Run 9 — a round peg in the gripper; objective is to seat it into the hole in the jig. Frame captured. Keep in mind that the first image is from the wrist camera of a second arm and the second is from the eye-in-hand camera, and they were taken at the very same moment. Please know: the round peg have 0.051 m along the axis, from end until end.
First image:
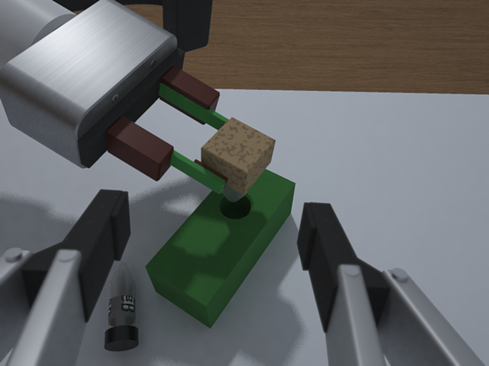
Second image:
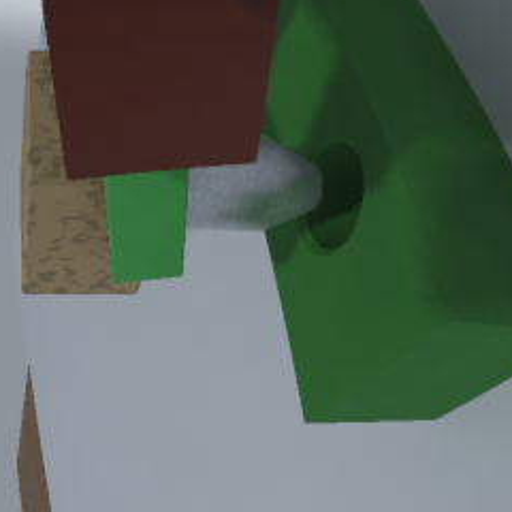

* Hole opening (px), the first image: (235, 204)
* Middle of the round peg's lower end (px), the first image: (233, 196)
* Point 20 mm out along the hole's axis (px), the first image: (234, 185)
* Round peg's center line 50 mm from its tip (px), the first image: (239, 144)
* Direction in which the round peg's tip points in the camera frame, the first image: [-0.09, 0.58, 0.81]
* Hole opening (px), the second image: (326, 194)
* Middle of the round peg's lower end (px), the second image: (311, 187)
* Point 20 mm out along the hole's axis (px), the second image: (231, 178)
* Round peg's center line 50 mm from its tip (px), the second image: (30, 173)
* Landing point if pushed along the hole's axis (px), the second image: (335, 192)
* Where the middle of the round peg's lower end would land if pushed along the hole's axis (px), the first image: (233, 201)
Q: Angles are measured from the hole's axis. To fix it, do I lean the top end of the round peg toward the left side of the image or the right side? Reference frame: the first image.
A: Left side
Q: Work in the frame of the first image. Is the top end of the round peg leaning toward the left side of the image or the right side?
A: Right side
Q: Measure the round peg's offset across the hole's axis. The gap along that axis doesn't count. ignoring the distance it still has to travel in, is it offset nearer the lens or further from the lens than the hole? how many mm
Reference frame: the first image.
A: further from the lens, 2.5 mm
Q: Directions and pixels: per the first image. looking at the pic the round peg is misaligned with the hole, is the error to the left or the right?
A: to the left
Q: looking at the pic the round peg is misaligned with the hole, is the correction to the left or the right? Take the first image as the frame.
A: to the right
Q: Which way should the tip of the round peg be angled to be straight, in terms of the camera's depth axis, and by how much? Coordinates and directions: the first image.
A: Toward the camera, 3°
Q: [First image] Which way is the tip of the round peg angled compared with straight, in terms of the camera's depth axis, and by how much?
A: Away from the camera, 3°
